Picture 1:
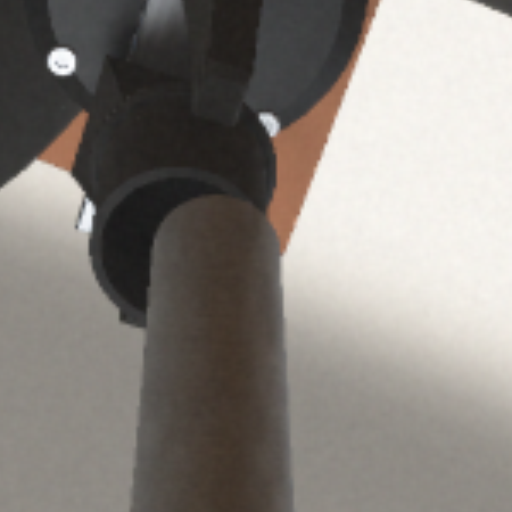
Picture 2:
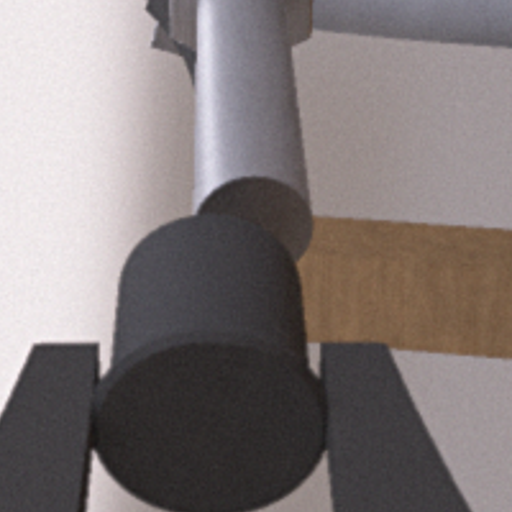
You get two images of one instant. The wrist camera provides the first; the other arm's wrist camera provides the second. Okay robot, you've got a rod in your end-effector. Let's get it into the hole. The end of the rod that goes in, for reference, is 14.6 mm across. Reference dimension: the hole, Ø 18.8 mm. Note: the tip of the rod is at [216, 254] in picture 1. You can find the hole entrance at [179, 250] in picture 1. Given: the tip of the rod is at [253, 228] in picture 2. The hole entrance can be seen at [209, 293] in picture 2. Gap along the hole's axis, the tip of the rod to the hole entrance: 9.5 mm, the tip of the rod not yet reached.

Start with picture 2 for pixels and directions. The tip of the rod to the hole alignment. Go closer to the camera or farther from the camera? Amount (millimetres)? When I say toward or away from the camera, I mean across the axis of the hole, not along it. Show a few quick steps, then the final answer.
Picture 2: tip at [253, 228], hole at [209, 293]
Picture 1: tip at [216, 254], hole at [179, 250]
Let g be the gap along the axis, d the offset away from picture 2's camera, and s the offset to the right in picture 2
s ≈ 5.3 mm
In picture 2 it looks 7.8 mm out along the axis: 0.55 g - 0.83 d + 0.03 s = 7.8
In picture 1 it looks 4.3 mm across the axis (right is positive): -0.96 d + 0.28 s = 4.3
Solving: g = 9.5 mm, d = -2.9 mm
=> farther, 2.9 mm
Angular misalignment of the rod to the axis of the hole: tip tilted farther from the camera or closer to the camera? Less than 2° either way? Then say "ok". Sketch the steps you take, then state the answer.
Tip at [253, 228]
50 mm back along its center line: [244, 60]
If it were straight, that would be at [244, 60]
The difference has a component of 0.0 px farther from the camera
At about 6.06 px/mm, that's 0.0 / 6.06 = 0.0 mm
Its back end leans asin(0.0 / 50) = 0° that way
=> ok
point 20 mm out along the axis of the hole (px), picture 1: [174, 328]
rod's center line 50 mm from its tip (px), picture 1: [212, 492]
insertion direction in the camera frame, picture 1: [-0.01, -0.53, 0.85]
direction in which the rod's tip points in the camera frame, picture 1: [-0.01, -0.53, 0.85]
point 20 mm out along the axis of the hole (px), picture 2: [209, 207]
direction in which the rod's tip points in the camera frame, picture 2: [0.00, 0.53, -0.85]
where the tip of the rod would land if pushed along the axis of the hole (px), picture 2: [255, 271]
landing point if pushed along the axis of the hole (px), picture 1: [217, 219]
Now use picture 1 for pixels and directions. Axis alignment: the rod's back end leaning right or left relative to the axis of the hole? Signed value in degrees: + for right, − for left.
0
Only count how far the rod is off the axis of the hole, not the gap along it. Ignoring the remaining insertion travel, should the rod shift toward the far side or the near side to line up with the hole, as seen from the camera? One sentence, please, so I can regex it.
It should shift toward the far side.
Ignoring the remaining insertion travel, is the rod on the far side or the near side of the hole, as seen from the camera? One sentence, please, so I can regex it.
It is on the near side.
